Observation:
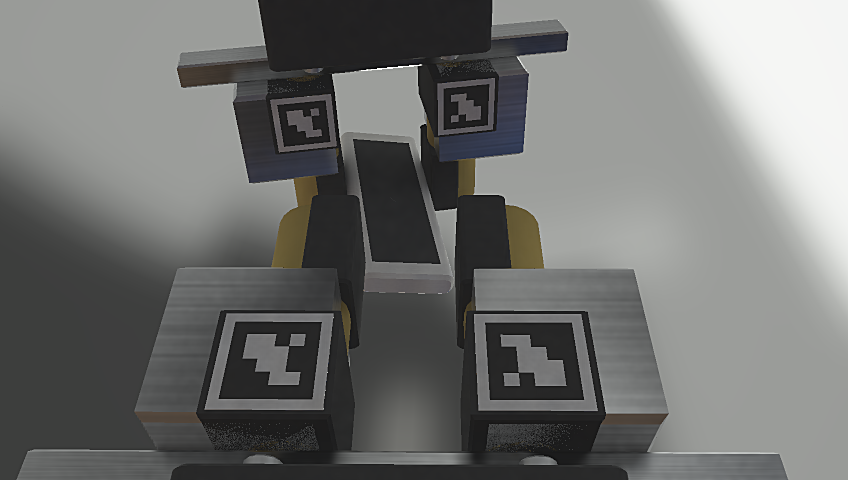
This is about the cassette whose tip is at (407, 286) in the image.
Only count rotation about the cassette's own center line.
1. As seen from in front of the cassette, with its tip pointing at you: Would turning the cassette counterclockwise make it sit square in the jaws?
yes
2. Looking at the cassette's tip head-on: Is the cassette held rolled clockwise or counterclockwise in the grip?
clockwise
